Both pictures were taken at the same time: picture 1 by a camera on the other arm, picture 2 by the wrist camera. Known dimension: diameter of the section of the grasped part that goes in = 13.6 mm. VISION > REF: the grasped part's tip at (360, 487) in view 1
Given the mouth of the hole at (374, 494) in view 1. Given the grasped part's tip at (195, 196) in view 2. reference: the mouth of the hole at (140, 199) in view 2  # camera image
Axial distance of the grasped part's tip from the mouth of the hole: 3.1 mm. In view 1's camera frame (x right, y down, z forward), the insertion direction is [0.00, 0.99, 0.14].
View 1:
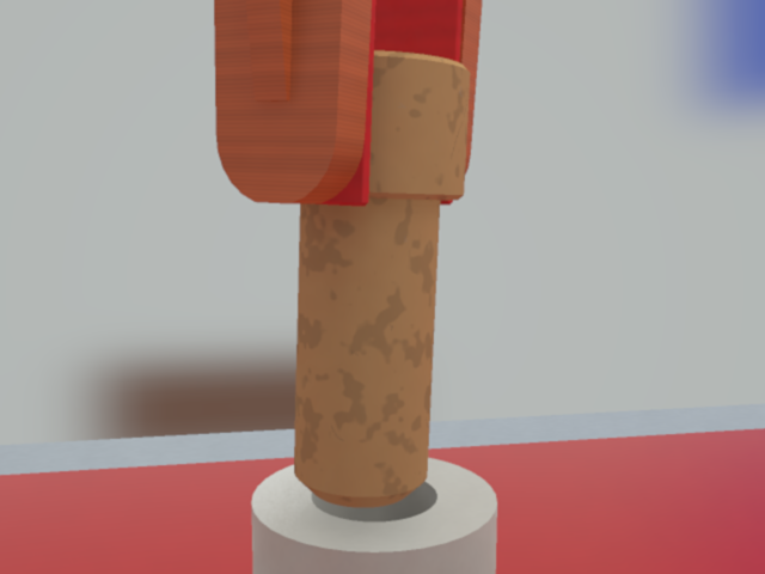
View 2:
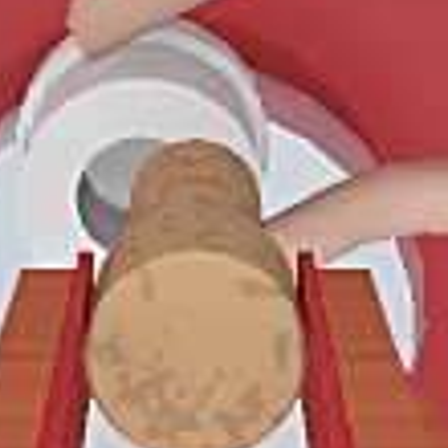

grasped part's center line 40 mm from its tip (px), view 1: (374, 84)
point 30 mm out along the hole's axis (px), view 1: (374, 220)
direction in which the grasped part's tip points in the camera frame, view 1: [-0.04, 0.99, 0.13]
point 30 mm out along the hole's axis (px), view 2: (137, 315)
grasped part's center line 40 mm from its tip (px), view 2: (195, 351)
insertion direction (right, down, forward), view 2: [-0.02, -0.18, 0.98]
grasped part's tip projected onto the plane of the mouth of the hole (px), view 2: (194, 186)
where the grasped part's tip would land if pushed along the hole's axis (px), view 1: (360, 517)
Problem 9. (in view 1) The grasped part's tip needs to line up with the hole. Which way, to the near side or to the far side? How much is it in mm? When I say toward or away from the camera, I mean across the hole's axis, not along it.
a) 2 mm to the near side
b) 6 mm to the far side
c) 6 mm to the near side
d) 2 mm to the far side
b
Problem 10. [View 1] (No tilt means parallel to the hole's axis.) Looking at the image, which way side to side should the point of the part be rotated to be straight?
Right
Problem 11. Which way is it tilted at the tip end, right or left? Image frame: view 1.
left
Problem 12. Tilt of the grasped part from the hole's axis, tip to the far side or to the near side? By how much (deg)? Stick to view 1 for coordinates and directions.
0°
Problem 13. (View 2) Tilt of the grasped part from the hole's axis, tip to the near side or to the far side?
far side
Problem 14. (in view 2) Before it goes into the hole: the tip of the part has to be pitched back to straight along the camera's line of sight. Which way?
Toward the lens
